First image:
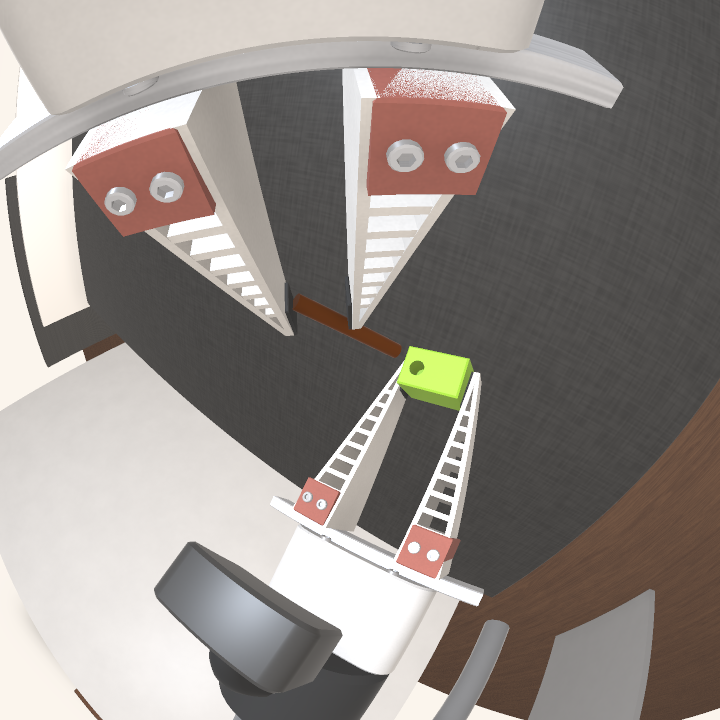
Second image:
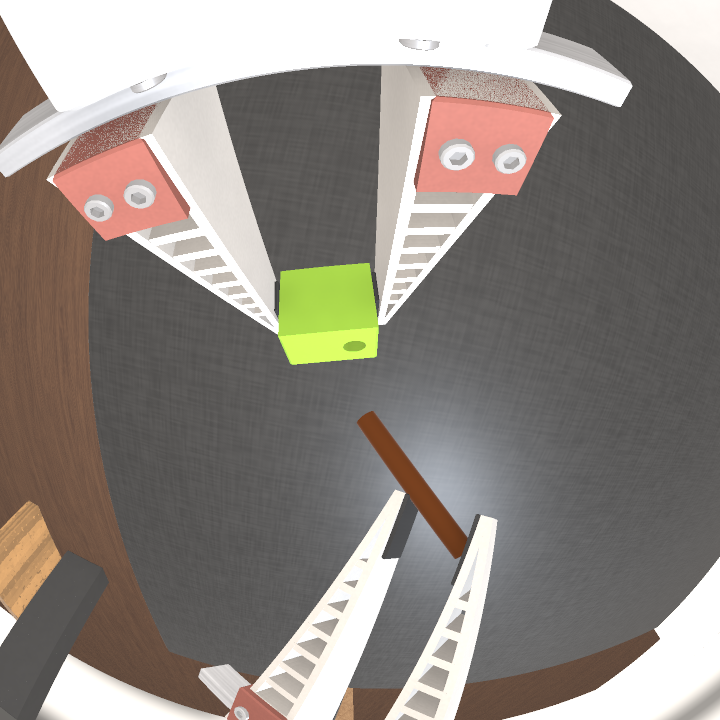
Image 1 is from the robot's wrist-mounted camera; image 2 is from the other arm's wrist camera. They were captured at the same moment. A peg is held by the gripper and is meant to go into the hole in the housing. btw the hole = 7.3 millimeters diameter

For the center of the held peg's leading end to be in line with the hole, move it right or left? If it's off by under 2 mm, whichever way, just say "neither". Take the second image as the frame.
neither
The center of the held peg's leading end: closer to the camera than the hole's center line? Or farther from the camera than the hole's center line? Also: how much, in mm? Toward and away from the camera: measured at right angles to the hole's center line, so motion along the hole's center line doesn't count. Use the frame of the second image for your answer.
Closer, 2.1 mm
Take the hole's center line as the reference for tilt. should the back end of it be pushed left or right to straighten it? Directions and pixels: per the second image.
left
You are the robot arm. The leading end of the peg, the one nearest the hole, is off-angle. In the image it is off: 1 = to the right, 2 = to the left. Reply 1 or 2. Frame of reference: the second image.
2
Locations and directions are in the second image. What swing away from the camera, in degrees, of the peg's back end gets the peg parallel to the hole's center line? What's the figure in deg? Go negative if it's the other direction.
4.6
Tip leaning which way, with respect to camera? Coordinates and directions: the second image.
Away from the camera.
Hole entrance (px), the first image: [416, 367]
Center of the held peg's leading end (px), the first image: [396, 350]
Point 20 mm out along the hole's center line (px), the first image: [403, 350]
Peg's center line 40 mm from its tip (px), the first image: [310, 308]
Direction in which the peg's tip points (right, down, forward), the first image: [0.78, 0.35, 0.52]
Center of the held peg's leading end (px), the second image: [365, 417]
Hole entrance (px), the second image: [354, 346]
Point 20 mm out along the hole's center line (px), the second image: [360, 406]
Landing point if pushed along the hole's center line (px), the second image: [357, 342]
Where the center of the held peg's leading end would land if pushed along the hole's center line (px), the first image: [413, 371]
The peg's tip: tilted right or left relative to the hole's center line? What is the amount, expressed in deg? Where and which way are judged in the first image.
Right, 27.4°
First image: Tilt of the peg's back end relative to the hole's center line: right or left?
Left
